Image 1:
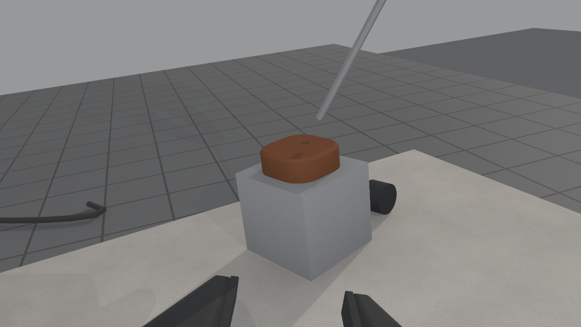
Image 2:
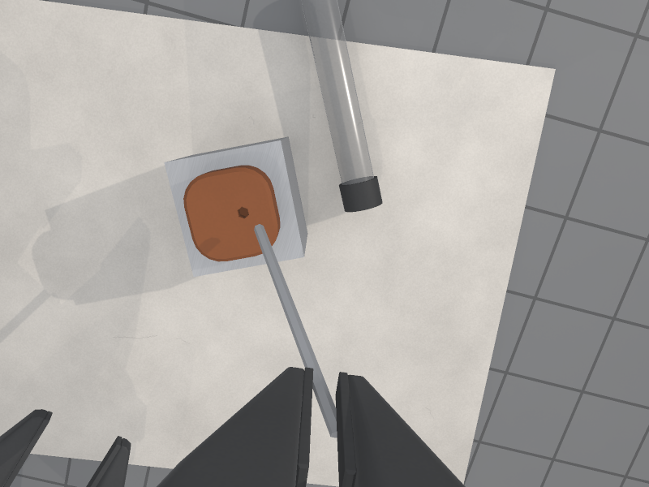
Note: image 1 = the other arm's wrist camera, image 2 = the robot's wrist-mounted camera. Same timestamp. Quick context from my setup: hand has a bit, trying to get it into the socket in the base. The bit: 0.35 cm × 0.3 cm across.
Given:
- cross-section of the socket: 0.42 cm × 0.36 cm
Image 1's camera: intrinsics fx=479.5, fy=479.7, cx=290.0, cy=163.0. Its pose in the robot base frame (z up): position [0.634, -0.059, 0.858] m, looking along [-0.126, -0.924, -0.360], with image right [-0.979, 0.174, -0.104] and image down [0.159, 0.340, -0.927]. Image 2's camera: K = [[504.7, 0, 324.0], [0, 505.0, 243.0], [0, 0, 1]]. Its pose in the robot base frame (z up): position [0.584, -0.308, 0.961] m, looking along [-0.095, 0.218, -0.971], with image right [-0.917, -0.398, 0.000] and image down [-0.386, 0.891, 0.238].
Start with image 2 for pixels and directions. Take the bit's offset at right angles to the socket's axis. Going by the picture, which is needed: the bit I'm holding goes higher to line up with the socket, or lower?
higher
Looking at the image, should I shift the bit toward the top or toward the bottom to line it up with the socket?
Shift it toward the top of the image.
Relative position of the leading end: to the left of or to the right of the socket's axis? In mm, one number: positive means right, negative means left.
6.8
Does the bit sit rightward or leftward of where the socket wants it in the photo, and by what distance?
Rightward, 6.8 mm
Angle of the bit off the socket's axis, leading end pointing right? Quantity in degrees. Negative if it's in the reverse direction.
-19
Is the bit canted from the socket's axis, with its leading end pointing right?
No
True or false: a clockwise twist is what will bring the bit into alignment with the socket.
False
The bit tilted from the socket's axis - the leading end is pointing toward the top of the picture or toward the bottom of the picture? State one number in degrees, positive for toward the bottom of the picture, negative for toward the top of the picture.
-25
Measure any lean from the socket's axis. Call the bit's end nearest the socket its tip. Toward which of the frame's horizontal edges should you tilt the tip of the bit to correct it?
Toward the bottom edge
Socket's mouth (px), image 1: (305, 142)
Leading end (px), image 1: (319, 118)
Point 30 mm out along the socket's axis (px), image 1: (298, 78)
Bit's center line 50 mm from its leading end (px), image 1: (372, 18)
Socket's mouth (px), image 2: (242, 212)
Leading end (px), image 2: (258, 227)
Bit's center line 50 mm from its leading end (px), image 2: (301, 339)
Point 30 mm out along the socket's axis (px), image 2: (226, 231)
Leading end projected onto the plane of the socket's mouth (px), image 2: (262, 221)
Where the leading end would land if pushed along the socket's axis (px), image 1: (320, 140)
